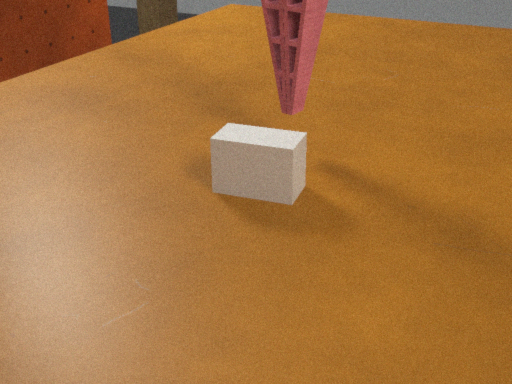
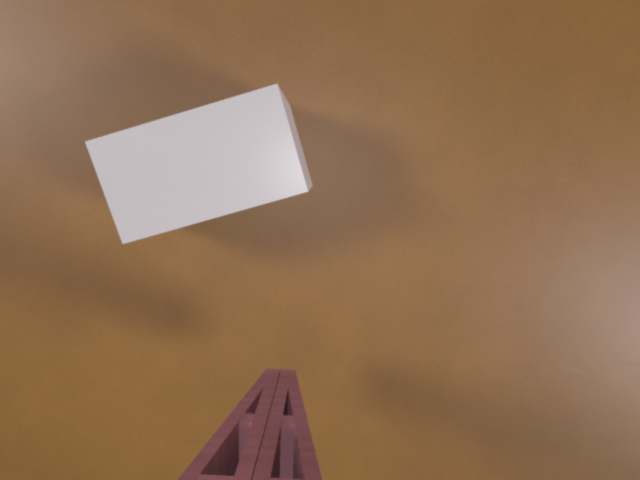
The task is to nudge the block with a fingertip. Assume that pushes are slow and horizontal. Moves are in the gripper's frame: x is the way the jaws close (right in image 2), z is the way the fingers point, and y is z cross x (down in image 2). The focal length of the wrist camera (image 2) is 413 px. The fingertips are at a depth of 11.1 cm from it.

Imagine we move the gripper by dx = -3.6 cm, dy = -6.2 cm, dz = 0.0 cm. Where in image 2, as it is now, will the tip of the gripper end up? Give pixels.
(137, 150)

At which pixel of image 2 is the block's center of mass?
(215, 166)

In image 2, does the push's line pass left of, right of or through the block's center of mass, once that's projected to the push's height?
Left of it

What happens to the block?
It slides, and turns clockwise by about 55° (seen from above).
